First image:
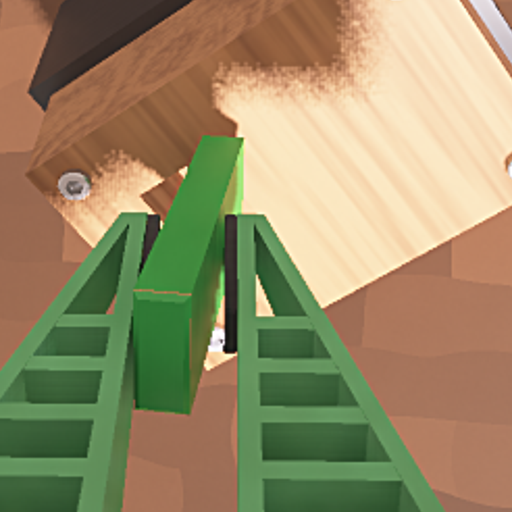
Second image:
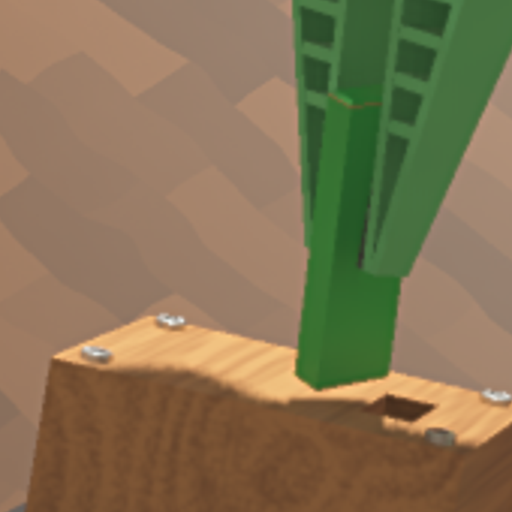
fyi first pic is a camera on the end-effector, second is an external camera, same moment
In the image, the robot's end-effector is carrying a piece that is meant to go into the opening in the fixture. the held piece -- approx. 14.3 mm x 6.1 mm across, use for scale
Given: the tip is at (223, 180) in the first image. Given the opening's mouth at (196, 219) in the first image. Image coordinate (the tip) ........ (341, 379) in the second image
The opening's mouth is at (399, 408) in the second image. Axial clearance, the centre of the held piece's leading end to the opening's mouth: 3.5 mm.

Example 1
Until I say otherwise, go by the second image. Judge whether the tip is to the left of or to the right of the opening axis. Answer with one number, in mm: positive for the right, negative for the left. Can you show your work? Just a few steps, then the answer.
Tip at (341, 379), opening at (399, 408)
Gap along the axis ≈ 3.5 mm
Pushed straight in, it lands at (337, 400)
Its miss has a component of 62.6 px to the left
Scale that way ≈ 6.31 px/mm
Offset = 62.6 / 6.31 = 9.9 mm
=> -9.9
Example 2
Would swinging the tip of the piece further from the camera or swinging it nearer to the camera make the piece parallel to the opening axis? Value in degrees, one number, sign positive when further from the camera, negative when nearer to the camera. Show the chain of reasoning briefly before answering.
If it were straight, the piece would be seen about 78° from end-on
It's seen about 66° from end-on
Its tail end leans 78 - 66 = 12° nearer to the camera, so its tip points further from the camera
=> -12
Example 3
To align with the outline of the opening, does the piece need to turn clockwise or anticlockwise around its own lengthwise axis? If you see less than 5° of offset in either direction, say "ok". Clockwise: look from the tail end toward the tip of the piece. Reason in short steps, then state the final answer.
Across its tip, its midline runs from (307, 385) to (374, 372)
Matched to the opening, that would run from (328, 394) to (353, 364)
So it's rolled about 36° clockwise
=> Anticlockwise
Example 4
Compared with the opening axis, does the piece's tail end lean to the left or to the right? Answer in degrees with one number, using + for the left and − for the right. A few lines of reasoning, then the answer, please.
Tip at (341, 379)
30 mm back along its center line: (363, 203)
If it were straight, that would be at (374, 194)
The difference has a component of 9.2 px to the left
At about 6.43 px/mm, that's 9.2 / 6.43 = 1.4 mm
Its tail end leans asin(1.4 / 30) = 3° that way, so its tip points to the right
=> +3
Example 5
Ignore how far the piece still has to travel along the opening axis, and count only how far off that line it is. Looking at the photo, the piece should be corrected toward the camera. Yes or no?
No
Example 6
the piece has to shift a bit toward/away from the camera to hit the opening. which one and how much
away, 2.9 mm
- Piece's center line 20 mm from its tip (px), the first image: (202, 238)
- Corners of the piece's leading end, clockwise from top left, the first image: (207, 138), (240, 140), (238, 222), (206, 219)
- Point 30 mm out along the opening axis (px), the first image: (188, 351)
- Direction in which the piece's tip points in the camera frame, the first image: [0.14, -0.30, 0.94]
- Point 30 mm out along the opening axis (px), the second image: (433, 225)
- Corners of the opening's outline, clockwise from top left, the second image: (357, 410), (386, 393), (440, 405), (412, 423)
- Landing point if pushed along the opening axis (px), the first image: (223, 168)
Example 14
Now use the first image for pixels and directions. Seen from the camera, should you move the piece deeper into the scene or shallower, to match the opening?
Deeper
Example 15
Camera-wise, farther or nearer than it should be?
Nearer
